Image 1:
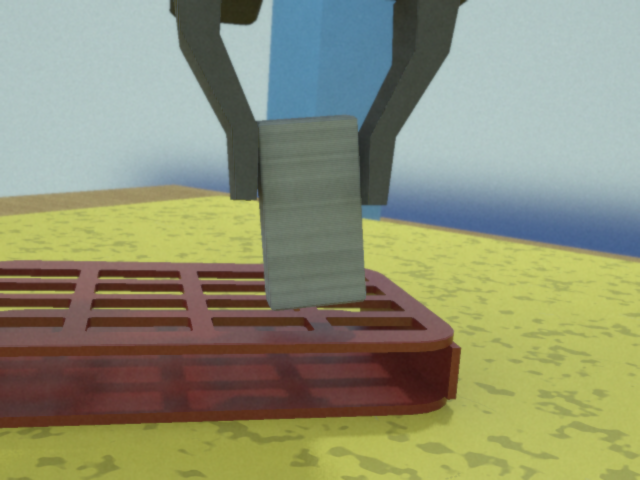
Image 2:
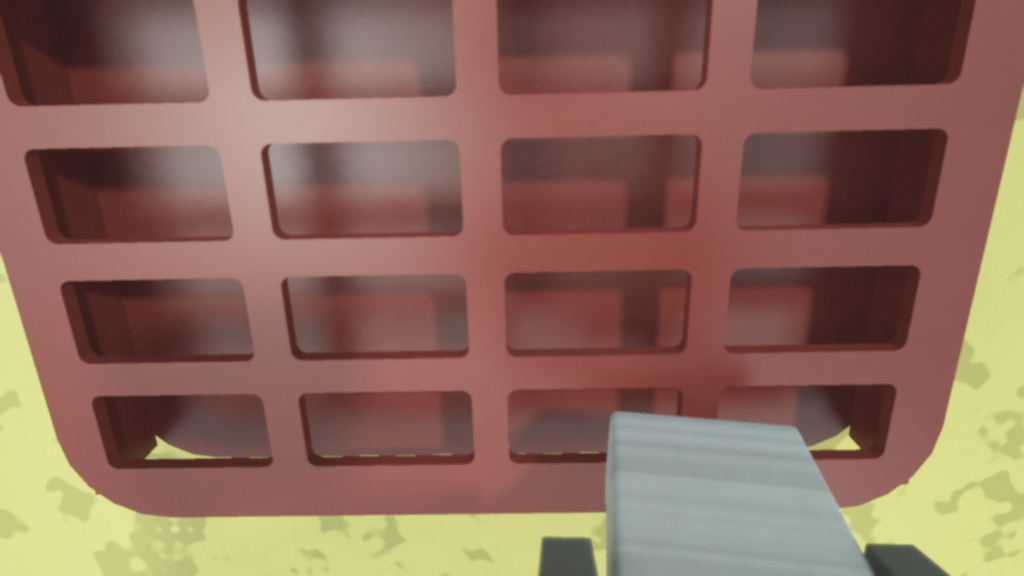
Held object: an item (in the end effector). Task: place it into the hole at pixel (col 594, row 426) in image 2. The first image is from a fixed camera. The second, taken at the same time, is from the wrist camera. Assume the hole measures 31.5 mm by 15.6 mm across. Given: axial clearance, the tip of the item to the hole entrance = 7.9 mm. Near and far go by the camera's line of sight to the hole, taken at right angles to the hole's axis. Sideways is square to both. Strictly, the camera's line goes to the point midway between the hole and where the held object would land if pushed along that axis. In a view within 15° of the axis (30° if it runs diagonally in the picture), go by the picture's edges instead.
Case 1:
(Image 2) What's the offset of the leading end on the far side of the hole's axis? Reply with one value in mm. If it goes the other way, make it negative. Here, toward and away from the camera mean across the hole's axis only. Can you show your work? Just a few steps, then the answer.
Image 2: leading end at (697, 453), hole at (594, 426)
Image 1: leading end at (315, 300), hole at (262, 323)
Let g be the gap along the axis, d the offset away from image 2's camera, and s the offset to the right in image 2
s ≈ 15.7 mm
In image 2 it looks 7.6 mm out along the axis: 0.53 g + 0.84 d - 0.1 s = 7.6
In image 1 it looks 8.1 mm out along the axis: 0.96 g - 0.25 d + 0.14 s = 8.1
Solving: g = 7.7 mm, d = 6.0 mm
Final answer: +6.0
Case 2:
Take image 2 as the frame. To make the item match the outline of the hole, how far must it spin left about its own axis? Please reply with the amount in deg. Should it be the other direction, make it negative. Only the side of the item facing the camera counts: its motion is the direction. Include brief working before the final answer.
Across its leading end, its midline runs from (612, 445) to (785, 461)
Matched to the hole, that would run from (612, 448) to (785, 458)
So it's rolled about 2° right
Final answer: +2
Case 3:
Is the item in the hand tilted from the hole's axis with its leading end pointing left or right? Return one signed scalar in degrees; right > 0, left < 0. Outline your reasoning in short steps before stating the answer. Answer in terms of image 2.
Leading end at (697, 453)
20 mm back along its center line: (717, 534)
If it were straight, that would be at (736, 534)
The difference has a component of 17.6 px left
At about 7.2 px/mm, that's 17.6 / 7.2 = 2.4 mm
Its tail end leans asin(2.4 / 20) = 7° that way, so its leading end points right
Final answer: +7
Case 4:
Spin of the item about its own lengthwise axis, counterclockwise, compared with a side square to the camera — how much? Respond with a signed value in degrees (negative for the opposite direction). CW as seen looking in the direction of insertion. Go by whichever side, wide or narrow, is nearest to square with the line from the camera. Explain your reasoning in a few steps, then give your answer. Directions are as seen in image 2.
Across its leading end, its midline runs from (612, 445) to (785, 461)
Square to the camera, that would run from (615, 467) to (785, 438)
So it's rolled about 18° clockwise
Final answer: -18
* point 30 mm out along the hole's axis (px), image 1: (267, 231)
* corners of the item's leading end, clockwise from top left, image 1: (268, 300), (354, 290), (363, 301), (273, 311)
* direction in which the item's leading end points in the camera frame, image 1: [0.06, 0.98, 0.21]
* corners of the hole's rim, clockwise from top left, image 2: (507, 389), (683, 387), (677, 461), (509, 463)
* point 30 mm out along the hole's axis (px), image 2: (619, 543)
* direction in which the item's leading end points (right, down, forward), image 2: [0.14, -0.33, 0.93]
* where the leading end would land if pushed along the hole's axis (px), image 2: (686, 428)
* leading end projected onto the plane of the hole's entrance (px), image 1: (313, 324)
